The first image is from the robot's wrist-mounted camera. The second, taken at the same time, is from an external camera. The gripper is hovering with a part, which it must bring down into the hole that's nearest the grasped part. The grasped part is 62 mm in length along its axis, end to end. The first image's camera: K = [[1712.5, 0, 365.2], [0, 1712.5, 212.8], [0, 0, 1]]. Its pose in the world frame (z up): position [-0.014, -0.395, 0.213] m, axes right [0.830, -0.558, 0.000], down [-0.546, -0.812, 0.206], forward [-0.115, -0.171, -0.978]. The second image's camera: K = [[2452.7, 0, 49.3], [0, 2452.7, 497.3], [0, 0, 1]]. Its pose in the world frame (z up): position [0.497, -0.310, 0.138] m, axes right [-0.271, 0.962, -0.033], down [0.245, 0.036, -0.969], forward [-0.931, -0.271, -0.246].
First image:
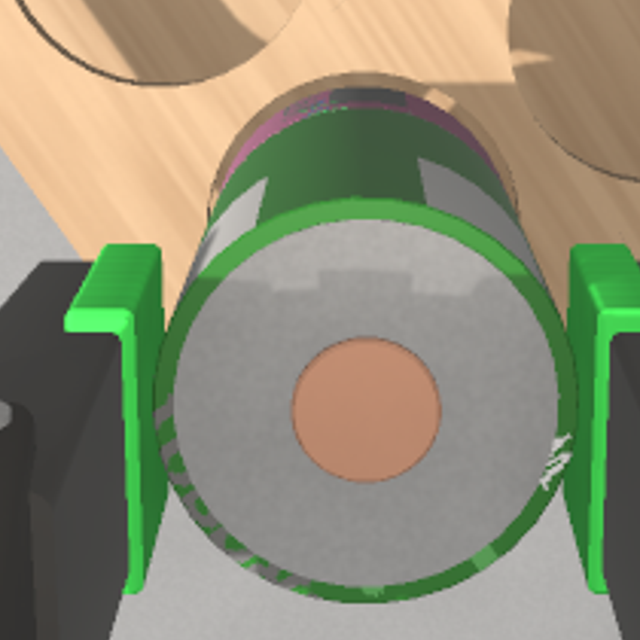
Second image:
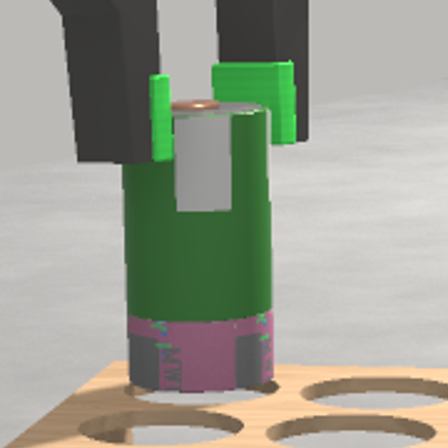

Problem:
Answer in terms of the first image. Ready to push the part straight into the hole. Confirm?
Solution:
Yes. It's lined up and straight, so slide it straight in.

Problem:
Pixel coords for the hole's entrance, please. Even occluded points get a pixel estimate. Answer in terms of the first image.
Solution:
(363, 227)

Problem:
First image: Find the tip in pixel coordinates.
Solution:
(362, 231)

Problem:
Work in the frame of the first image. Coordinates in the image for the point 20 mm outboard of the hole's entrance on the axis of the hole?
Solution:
(363, 269)

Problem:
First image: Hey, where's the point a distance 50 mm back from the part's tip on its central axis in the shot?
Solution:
(365, 365)

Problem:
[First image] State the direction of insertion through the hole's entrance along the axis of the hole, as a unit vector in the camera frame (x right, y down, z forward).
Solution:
[0.00, -0.21, 0.98]

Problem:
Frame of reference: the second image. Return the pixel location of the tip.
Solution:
(201, 378)

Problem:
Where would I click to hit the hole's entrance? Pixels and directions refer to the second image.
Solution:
(201, 388)

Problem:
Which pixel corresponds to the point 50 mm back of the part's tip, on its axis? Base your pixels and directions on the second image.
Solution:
(195, 158)

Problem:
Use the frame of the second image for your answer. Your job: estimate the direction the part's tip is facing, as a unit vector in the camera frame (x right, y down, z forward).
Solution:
[0.04, 0.97, 0.25]

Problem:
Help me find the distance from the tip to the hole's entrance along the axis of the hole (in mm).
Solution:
2.1 mm

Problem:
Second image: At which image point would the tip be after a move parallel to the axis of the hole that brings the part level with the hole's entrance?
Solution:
(201, 387)

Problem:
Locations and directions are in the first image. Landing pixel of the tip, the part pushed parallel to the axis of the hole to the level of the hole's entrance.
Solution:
(362, 227)

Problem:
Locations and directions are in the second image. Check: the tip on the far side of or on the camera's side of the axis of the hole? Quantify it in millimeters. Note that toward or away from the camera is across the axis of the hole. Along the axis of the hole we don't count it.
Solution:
Far side, 0.1 mm
